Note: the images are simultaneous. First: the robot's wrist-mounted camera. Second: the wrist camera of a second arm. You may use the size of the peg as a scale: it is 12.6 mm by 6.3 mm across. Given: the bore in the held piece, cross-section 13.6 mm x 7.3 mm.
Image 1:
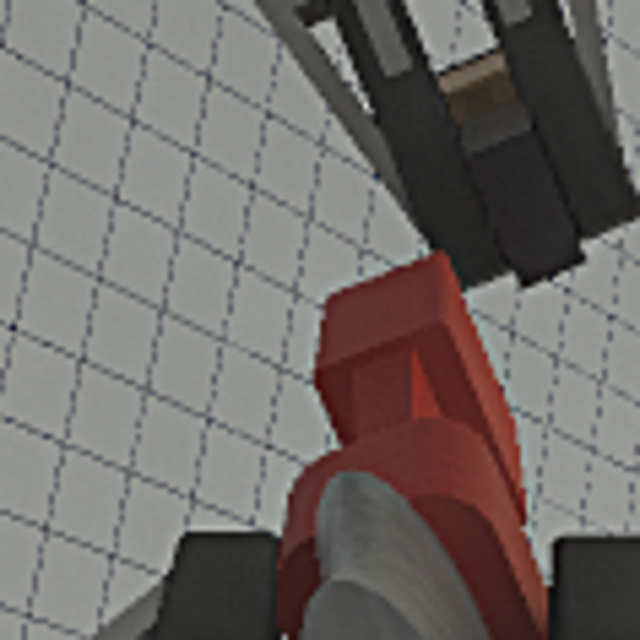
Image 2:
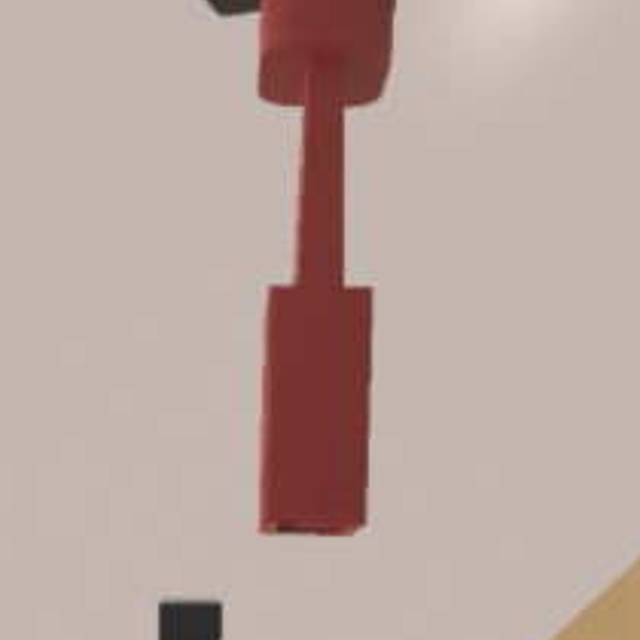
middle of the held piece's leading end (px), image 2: [309, 530]
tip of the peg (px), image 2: [190, 601]
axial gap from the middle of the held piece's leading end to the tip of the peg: 8 mm
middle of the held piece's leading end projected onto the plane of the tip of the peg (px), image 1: [421, 348]
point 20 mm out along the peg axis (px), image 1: [537, 244]
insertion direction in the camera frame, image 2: [0.00, 1.00, 0.06]
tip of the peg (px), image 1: [526, 209]
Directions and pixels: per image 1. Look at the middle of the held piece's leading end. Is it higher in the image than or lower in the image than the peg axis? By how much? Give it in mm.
lower, 12 mm
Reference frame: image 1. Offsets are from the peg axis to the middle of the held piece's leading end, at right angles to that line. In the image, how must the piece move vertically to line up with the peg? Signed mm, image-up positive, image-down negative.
+12 mm
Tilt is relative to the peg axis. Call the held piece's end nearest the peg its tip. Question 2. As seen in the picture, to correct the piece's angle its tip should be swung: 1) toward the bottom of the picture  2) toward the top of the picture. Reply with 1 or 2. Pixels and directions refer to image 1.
1
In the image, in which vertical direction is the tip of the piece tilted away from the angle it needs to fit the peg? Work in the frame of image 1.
Up
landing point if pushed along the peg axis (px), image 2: [309, 599]
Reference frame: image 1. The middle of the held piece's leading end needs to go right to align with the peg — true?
yes
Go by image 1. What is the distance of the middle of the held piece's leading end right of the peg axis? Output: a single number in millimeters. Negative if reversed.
-9
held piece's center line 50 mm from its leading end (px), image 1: [419, 559]
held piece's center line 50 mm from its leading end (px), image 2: [322, 75]
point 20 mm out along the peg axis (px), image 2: [190, 409]
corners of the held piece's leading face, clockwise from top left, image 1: [321, 296], [443, 247], [520, 433], [400, 480]
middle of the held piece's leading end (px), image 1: [421, 365]
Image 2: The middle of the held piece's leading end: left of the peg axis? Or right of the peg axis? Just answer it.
right
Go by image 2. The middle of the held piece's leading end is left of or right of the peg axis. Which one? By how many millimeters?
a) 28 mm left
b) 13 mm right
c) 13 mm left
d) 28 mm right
b
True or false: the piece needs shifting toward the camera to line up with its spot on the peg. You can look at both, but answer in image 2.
True
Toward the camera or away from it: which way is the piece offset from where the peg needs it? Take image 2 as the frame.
Away
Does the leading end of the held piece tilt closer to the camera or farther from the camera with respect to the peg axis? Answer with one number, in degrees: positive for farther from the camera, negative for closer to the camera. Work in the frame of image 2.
-3
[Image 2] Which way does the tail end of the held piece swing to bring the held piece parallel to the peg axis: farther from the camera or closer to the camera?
closer
